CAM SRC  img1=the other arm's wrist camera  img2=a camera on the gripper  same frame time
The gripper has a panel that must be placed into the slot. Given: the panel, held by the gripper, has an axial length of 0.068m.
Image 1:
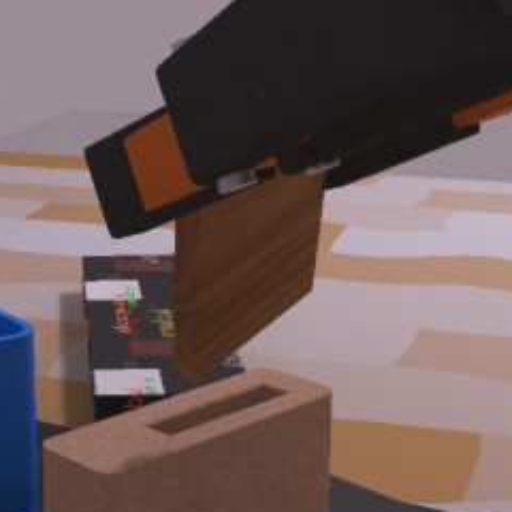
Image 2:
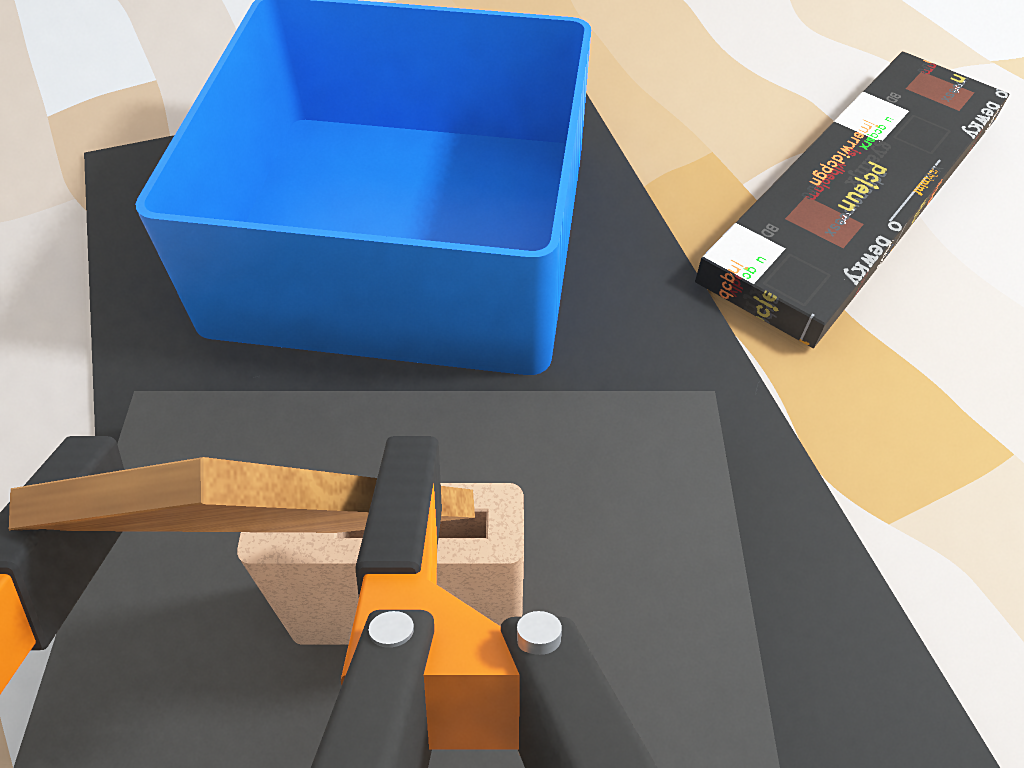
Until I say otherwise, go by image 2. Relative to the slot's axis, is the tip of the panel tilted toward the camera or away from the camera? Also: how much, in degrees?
away, 18°
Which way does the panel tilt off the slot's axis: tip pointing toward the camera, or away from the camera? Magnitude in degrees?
away, 18°
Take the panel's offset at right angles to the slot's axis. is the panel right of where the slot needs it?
no
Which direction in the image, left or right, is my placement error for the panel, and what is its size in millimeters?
Left, 1.2 mm
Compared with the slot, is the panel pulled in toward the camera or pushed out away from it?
Pulled in
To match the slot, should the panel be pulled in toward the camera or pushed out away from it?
Pushed out
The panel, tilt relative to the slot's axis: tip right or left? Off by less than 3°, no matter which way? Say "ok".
right
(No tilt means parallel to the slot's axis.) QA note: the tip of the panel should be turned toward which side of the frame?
Left
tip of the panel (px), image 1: [244, 328]
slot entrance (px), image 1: [218, 408]
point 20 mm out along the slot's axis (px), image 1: [219, 302]
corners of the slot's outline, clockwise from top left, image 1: [145, 424], [262, 383], [287, 392], [169, 434]
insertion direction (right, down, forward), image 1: [0.03, 0.97, 0.24]
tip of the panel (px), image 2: [403, 511]
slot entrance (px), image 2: [411, 523]
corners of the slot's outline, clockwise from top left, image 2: [339, 510], [486, 510], [485, 537], [336, 537]
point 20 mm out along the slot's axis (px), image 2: [401, 476]
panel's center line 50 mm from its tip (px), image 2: [212, 501]
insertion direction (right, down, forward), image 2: [0.00, 0.57, 0.82]
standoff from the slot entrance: 16.4 mm
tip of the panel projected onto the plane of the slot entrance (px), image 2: [411, 548]
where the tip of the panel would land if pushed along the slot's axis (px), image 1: [242, 416]
